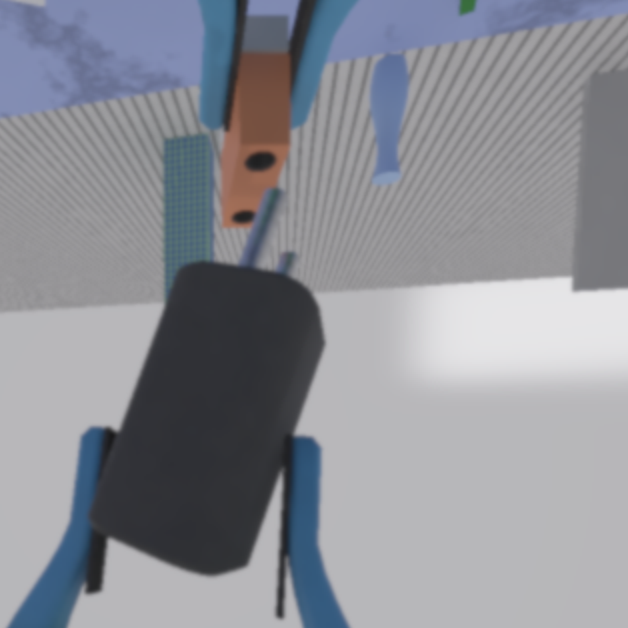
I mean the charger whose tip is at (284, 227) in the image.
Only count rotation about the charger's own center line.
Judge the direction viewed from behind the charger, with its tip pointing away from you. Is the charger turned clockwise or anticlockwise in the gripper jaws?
anticlockwise
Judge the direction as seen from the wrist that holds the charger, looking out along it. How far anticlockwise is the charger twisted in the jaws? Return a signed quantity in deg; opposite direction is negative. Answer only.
10
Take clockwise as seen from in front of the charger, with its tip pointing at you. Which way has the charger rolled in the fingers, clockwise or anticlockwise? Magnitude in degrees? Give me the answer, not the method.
10° clockwise
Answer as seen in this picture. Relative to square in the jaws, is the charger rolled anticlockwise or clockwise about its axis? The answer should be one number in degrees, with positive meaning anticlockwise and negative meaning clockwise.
10
